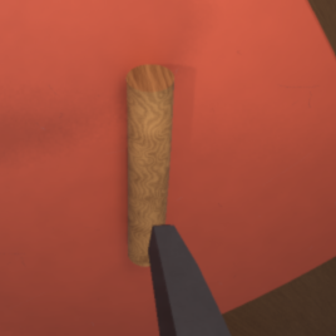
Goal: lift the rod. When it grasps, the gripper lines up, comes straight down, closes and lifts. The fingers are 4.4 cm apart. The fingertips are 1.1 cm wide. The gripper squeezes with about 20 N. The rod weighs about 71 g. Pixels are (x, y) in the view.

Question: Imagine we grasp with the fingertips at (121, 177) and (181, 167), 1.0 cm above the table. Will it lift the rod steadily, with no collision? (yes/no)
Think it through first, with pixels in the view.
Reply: Way in: clear.
The fingers overlap it by 1.9 cm from their tips.
Width at the pads: 2.9 cm
Once gripped, the pads press on it head-on.
Weight: about 71 g
Center of mass: (148, 179), 0.2 cm horizontally from the middle of where it's gripped
The pads can hold that.
Answer: yes
